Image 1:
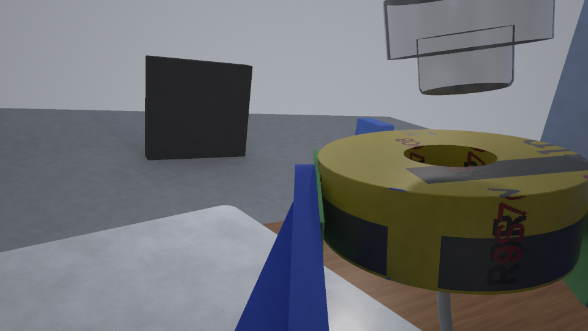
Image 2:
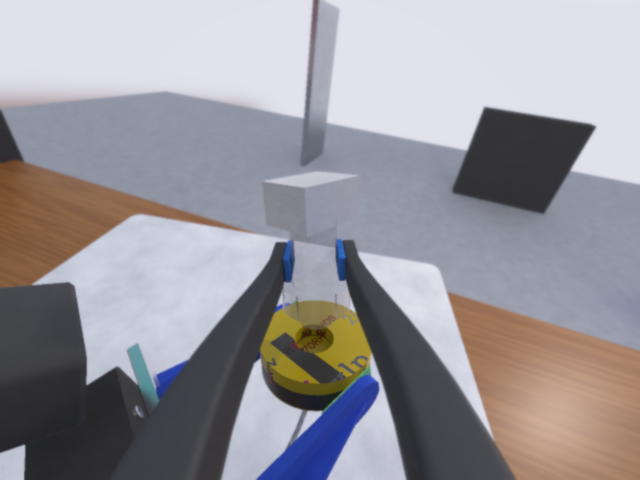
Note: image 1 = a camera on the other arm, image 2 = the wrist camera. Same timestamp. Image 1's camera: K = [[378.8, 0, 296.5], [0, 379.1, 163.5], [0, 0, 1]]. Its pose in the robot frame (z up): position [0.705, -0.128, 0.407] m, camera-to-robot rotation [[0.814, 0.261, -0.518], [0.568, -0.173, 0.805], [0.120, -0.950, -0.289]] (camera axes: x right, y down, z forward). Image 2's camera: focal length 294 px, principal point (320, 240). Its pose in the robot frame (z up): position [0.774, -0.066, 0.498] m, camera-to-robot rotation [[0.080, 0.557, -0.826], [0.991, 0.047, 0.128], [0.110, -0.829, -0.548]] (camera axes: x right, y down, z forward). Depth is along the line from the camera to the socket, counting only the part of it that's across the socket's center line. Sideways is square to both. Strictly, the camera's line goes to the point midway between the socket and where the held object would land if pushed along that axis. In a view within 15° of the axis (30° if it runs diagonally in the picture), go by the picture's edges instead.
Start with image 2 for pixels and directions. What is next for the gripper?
Tilt the grasped insert's back end 3° to the right and 5° nearer to the camera, pivoting on its tip. Shift the grasped insert 1.1 mm to the left and 1.7 mm further from the camera. Then guide it straight in.
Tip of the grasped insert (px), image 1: (464, 88)
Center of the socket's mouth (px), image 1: (448, 154)
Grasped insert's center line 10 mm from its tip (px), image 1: (463, 33)
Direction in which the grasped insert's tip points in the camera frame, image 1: [0.14, 0.96, 0.26]
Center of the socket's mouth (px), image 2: (314, 337)
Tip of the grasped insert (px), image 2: (317, 317)
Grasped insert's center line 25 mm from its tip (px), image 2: (315, 263)
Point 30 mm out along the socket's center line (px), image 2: (315, 281)
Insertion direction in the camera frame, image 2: [-0.02, 0.90, 0.43]
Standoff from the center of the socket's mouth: 12.9 mm
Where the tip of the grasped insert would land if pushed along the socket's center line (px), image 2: (316, 340)
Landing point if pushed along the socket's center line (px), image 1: (459, 154)
